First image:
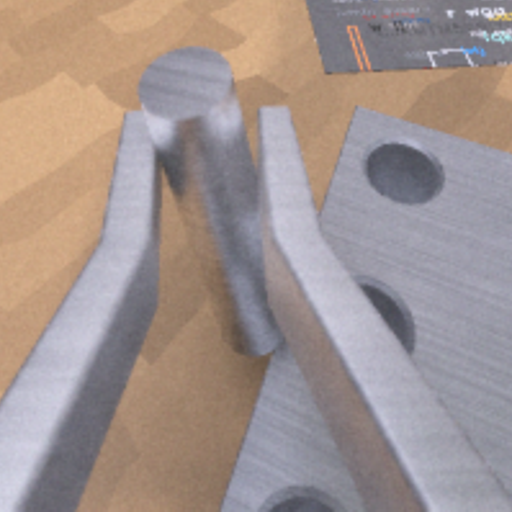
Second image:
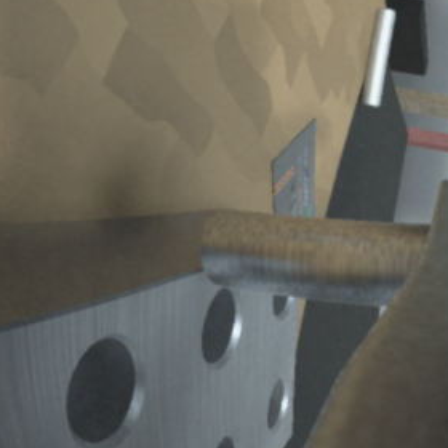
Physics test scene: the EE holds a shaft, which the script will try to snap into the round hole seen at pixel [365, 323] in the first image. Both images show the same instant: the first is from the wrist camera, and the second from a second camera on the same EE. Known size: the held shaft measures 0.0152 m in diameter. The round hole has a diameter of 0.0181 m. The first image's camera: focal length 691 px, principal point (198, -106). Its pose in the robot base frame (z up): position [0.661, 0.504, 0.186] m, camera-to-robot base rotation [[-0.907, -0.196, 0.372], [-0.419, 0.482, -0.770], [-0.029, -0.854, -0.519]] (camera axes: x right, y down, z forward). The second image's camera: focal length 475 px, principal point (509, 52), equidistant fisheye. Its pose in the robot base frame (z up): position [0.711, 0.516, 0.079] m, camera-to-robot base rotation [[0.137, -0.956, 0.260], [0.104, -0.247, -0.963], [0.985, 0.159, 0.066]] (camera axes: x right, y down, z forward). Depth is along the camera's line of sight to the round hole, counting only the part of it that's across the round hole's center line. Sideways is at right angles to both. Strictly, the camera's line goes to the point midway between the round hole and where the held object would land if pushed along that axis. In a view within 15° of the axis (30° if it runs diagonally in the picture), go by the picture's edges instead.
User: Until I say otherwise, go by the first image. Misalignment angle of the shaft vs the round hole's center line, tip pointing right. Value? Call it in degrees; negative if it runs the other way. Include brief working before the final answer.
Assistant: Tip at (253, 317)
50 mm back along its center line: (208, 163)
If it were straight, that would be at (257, 160)
The difference has a component of 47.0 px left
At about 5.82 px/mm, that's 47.0 / 5.82 = 8.1 mm
Its back end leans asin(8.1 / 50) = 9° that way, so its tip points right
Answer: 9
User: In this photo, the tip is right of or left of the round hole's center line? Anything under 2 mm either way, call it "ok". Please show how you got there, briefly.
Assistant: Tip at (253, 317), round hole at (365, 323)
Gap along the axis ≈ 3.0 mm
Pushed straight in, it lands at (253, 324)
Its miss has a component of 112.1 px left
Scale that way ≈ 4.9 px/mm
Offset = 112.1 / 4.9 = 22.9 mm
Answer: left
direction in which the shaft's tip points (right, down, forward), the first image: [0.19, 0.84, 0.51]
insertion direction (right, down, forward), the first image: [0.03, 0.85, 0.52]
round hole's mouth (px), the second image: (223, 327)
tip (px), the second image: (221, 246)
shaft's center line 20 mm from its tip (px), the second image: (315, 258)
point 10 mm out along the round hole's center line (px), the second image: (264, 341)
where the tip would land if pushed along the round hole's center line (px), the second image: (208, 242)
